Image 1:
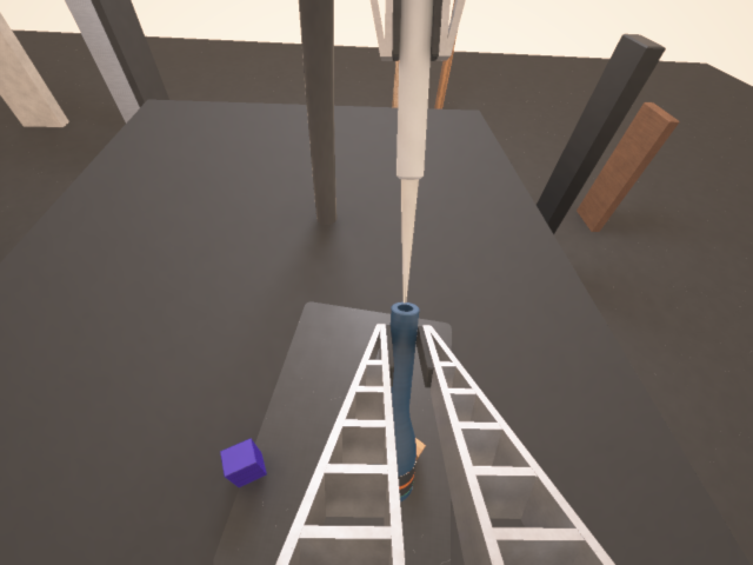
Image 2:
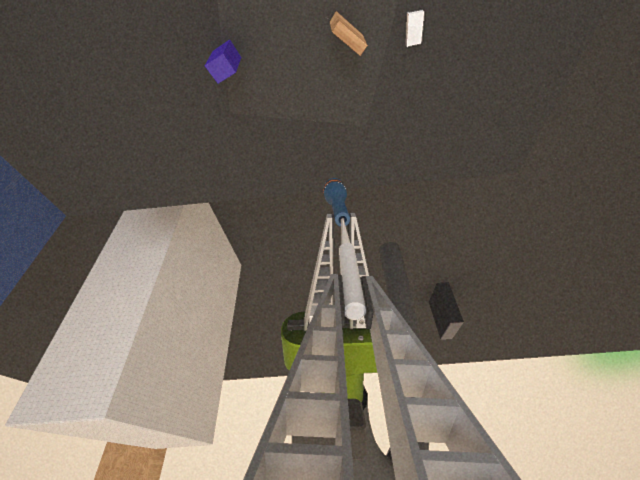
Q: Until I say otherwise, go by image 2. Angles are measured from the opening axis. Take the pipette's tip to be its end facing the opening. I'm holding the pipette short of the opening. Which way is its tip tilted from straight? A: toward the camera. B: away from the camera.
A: A

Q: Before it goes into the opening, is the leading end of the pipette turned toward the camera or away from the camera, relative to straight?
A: toward

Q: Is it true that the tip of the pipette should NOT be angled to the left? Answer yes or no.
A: no

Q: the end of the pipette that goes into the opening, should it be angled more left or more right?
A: left

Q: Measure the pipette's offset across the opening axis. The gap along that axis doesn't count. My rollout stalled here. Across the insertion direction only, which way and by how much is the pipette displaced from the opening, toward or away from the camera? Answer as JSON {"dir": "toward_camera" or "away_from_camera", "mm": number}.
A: {"dir": "toward_camera", "mm": 1}

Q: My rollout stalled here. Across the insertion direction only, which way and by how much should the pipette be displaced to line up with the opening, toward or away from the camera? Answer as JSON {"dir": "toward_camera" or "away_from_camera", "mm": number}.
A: {"dir": "away_from_camera", "mm": 1}
